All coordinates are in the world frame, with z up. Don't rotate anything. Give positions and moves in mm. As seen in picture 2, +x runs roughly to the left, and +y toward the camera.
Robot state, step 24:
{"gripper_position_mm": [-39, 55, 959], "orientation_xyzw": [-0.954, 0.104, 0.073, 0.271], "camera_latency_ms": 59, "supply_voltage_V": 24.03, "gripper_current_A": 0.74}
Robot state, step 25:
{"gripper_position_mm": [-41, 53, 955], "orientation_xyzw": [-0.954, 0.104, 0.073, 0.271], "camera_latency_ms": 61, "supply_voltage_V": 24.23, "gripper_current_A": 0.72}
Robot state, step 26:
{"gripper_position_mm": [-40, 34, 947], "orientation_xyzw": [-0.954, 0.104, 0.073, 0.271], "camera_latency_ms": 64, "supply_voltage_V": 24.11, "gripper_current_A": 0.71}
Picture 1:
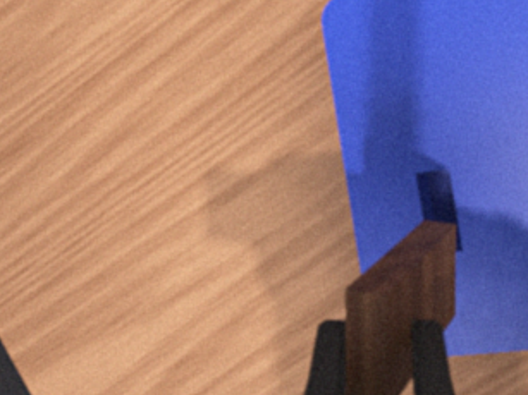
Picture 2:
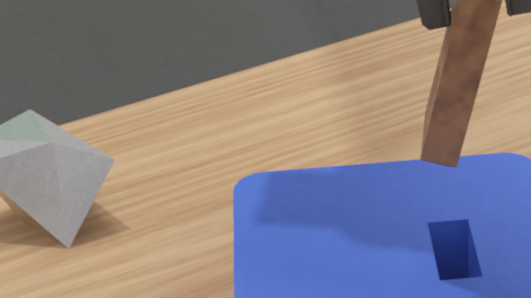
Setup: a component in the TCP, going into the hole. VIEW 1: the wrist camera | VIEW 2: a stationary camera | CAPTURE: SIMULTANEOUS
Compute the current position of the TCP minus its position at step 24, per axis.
[-1, -21, -12]
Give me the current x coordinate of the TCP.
-40
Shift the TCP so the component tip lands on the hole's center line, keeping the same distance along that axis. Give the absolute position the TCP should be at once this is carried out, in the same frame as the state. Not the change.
[-42, 40, 947]
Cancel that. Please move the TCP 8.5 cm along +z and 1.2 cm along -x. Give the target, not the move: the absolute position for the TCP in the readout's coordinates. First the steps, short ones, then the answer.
Now at [-40, 34, 947]
Move by [-12, 0, 85]
x: -40 - 12 = -52
y: 34 + 0 = 34
z: 947 + 85 = 1032
Answer: [-52, 34, 1032]
